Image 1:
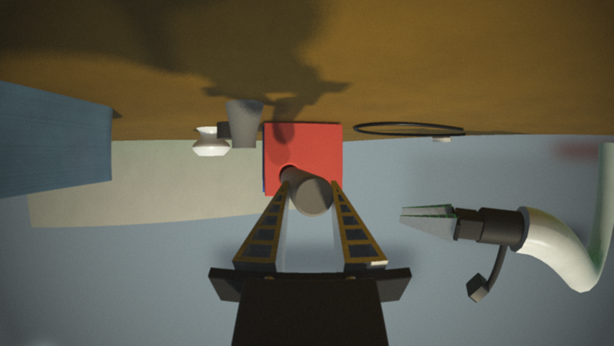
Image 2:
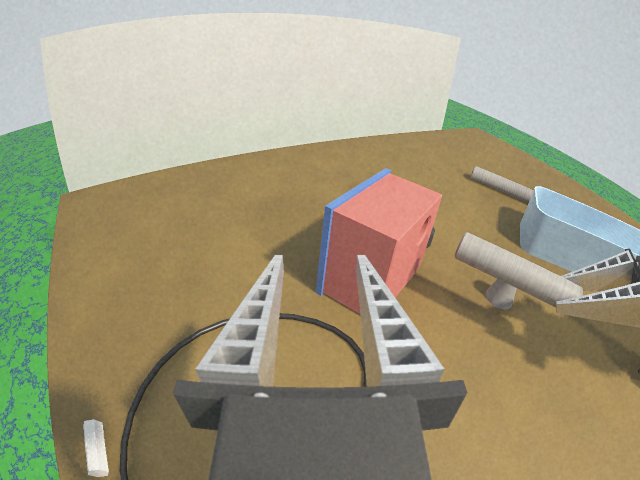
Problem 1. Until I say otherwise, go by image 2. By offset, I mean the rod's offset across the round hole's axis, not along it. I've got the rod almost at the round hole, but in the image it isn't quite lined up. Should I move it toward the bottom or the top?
bottom
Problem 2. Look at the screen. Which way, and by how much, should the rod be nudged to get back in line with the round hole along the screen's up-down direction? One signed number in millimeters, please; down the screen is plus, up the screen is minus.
+2.1 mm
